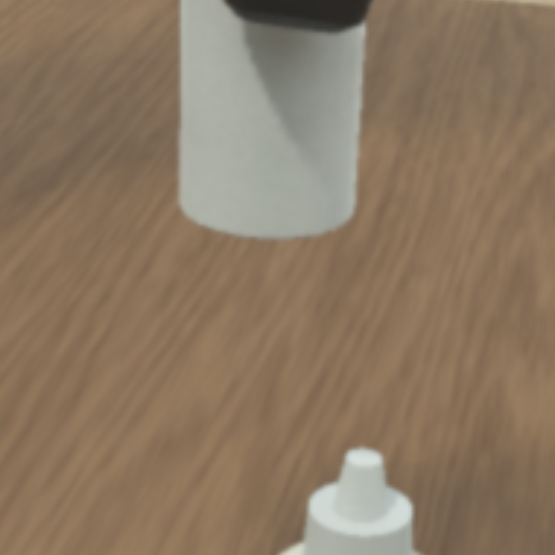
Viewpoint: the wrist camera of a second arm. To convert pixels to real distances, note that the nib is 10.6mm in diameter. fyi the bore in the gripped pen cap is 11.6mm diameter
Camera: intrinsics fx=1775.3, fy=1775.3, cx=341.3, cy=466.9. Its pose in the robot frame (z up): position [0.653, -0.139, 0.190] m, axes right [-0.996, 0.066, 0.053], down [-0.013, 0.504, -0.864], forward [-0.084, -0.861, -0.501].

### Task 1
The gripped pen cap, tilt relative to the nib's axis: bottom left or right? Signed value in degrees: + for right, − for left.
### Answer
0.0

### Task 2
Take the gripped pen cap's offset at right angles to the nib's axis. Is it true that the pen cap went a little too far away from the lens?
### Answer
No

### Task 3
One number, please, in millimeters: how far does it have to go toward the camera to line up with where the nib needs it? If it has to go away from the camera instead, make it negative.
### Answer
-5 mm

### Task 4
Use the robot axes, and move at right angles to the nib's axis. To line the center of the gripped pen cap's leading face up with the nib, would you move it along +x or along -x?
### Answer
-x

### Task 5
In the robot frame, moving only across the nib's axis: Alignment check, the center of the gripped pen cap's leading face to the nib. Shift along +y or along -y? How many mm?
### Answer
-y, 5 mm

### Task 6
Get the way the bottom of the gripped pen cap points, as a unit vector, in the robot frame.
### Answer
[0.00, 0.00, -1.00]

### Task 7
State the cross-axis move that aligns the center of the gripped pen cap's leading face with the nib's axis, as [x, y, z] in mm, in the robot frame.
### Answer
[-9.7, -4.6, 0.0]

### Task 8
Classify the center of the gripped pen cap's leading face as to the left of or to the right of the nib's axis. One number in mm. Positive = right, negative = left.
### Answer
-9

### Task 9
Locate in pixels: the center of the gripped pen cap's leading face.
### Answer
(267,207)

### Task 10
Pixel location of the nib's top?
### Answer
(364,457)

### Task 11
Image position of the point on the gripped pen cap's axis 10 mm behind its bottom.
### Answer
(271,86)

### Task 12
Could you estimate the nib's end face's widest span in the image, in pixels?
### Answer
35 px

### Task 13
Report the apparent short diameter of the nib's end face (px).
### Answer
17 px

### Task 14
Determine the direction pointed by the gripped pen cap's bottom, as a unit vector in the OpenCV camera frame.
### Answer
[-0.05, 0.86, 0.50]

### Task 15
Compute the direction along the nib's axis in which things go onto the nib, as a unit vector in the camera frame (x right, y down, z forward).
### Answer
[-0.05, 0.86, 0.50]

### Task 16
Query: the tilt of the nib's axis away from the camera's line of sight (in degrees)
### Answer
60.3 degrees

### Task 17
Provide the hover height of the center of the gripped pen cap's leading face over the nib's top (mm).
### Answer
26 mm

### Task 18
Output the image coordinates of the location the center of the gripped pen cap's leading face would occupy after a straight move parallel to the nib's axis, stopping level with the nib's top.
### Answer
(257,482)

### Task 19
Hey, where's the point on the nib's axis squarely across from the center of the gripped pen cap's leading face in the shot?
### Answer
(382,189)
